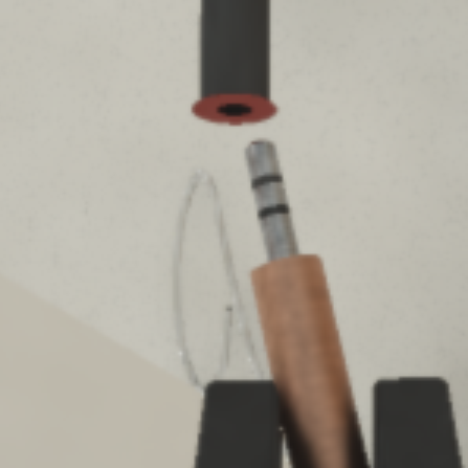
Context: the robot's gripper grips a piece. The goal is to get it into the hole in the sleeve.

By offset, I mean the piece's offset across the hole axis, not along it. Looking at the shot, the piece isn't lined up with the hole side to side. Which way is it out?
Right

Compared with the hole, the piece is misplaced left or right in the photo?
Right

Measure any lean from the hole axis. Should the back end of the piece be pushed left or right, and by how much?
Left, 11.8°

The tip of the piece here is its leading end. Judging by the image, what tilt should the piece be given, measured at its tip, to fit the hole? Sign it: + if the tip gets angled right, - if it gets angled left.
11.8°

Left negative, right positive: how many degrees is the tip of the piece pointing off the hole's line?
-11.8°

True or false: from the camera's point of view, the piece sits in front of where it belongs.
False

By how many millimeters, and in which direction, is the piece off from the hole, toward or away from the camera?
2.8 mm away from the camera

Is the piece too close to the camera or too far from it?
Too far
